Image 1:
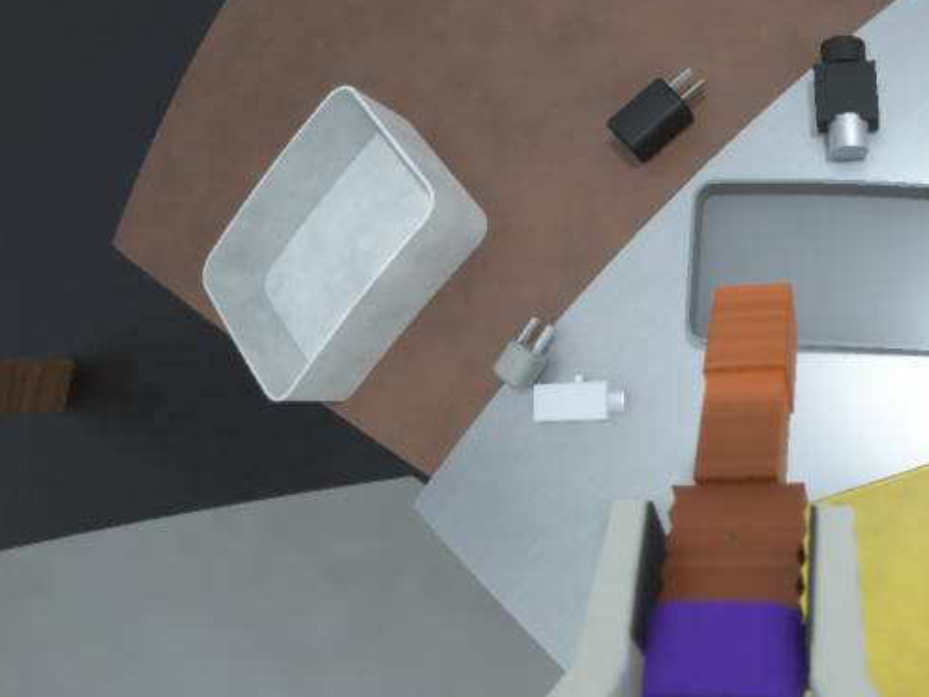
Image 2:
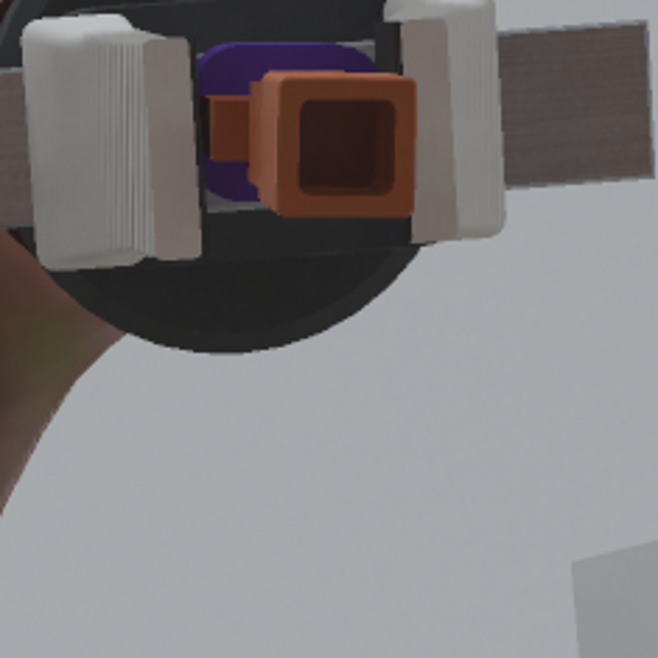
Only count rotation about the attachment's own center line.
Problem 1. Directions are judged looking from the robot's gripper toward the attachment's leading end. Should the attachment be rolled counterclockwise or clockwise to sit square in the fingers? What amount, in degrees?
clockwise, 5°
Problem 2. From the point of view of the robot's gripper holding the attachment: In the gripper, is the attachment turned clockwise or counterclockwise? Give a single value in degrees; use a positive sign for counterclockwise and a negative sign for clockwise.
5
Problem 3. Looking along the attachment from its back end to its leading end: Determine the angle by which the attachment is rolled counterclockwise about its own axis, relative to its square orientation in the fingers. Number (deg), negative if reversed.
5
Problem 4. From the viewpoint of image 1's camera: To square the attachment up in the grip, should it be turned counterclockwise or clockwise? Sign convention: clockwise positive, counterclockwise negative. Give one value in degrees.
5
